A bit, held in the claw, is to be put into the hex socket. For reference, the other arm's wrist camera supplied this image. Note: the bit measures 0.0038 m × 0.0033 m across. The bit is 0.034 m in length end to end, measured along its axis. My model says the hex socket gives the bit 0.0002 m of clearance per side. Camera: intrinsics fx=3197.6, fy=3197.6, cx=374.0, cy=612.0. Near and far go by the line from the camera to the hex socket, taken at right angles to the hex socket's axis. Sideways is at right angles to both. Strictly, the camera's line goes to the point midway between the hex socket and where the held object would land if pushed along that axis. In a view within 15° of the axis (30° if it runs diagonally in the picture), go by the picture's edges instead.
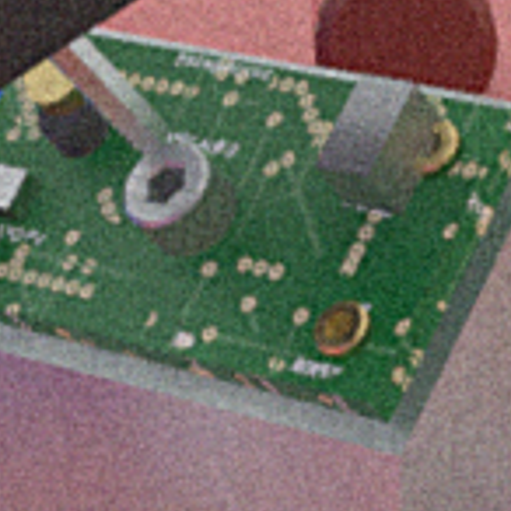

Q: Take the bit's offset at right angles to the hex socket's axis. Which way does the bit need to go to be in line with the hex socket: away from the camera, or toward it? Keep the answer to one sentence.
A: It needs to go toward the camera.
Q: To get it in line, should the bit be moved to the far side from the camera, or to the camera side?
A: To the camera side, 4.8 mm.
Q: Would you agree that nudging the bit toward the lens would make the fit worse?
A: No
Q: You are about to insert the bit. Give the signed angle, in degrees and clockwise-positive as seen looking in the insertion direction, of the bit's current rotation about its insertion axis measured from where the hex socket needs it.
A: +18°
